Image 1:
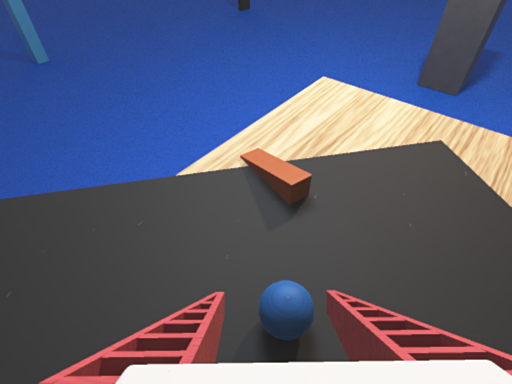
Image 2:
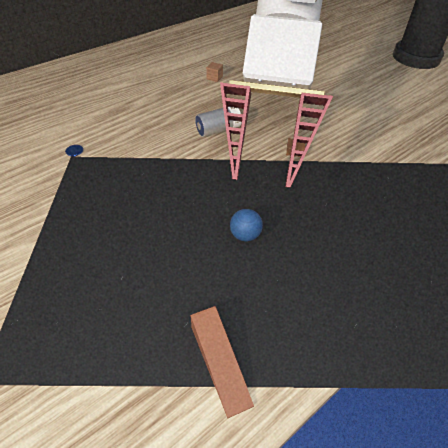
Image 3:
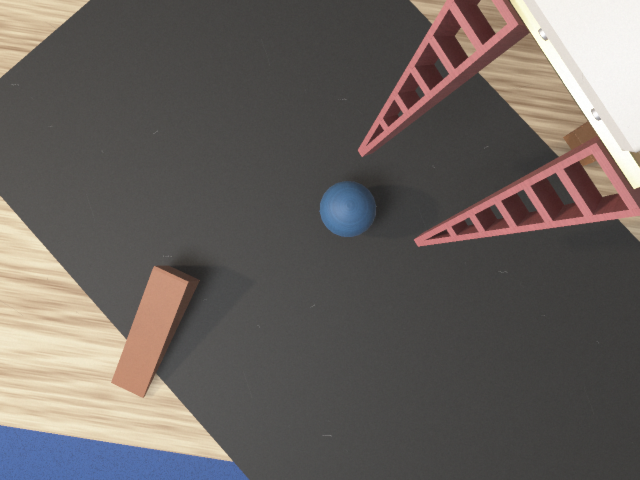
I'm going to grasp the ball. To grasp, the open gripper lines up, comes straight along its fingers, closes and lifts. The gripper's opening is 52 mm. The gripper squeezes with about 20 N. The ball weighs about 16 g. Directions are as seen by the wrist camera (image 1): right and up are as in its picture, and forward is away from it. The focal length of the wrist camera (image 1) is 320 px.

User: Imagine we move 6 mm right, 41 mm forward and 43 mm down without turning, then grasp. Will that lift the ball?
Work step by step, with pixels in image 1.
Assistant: Open fingertips: (240, 347) and (322, 346)
Their height above the table: 8 mm
Way in: clear.
The fingers overlap it by 2 mm from their tips.
They only catch its edge, so the first finger pushes it aside.
Answer: No

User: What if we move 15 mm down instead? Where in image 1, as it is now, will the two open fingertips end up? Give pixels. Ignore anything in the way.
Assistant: (224, 332) and (326, 331)

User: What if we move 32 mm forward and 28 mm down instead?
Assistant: (229, 330) and (314, 329)

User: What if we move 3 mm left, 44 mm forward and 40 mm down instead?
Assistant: (226, 341) and (307, 340)

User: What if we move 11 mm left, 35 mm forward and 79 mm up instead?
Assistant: (213, 156) and (296, 155)

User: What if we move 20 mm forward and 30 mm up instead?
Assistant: (228, 238) and (318, 237)

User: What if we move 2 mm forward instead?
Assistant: (224, 301) and (325, 300)

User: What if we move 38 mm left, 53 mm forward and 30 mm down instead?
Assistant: (175, 320) and (252, 319)

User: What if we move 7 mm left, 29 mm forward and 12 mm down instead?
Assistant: (218, 305) and (304, 304)
